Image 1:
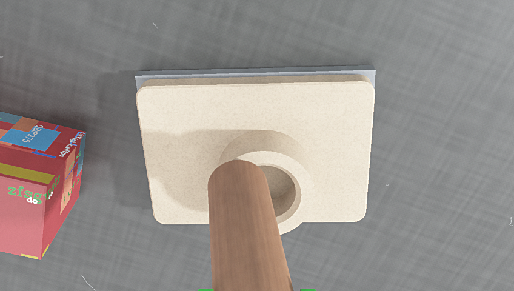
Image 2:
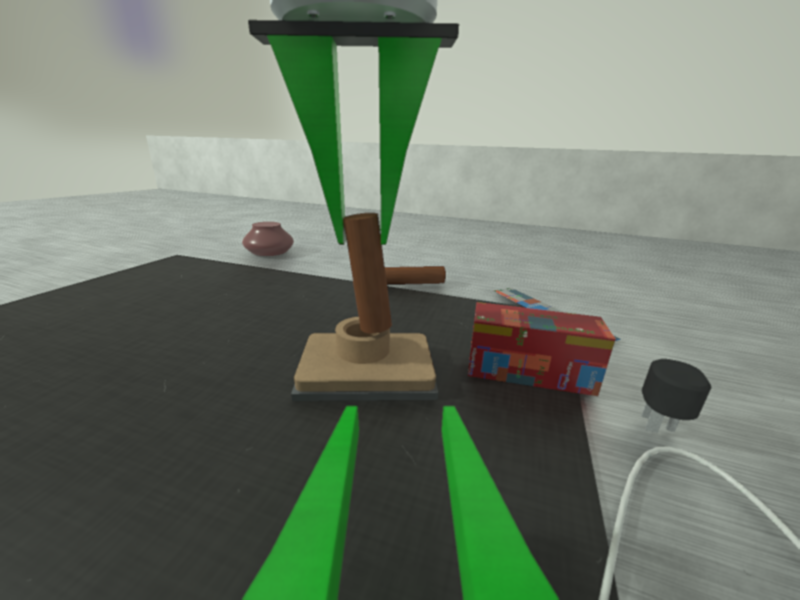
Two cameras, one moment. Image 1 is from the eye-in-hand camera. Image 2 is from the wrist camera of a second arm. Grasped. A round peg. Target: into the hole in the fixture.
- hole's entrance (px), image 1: (263, 195)
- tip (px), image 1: (237, 186)
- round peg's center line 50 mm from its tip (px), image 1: (251, 281)
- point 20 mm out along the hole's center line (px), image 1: (263, 227)
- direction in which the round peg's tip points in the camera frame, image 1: [-0.11, -0.46, 0.88]
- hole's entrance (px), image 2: (363, 328)
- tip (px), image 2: (376, 325)
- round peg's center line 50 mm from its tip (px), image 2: (366, 255)
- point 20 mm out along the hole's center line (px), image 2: (362, 301)
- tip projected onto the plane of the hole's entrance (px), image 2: (376, 333)
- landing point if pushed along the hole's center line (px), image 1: (238, 177)
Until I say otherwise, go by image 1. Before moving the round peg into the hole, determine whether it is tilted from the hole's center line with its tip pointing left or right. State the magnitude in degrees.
left, 7.6 degrees
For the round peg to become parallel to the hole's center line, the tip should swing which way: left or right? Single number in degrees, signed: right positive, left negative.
7.6
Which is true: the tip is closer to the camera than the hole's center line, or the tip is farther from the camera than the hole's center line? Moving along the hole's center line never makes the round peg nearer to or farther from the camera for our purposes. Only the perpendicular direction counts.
closer
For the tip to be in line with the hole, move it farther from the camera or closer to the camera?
farther
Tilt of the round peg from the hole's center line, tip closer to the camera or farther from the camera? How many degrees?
farther, 0.7 degrees
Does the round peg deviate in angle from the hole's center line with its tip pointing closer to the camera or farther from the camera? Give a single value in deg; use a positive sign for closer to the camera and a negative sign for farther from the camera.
-0.7
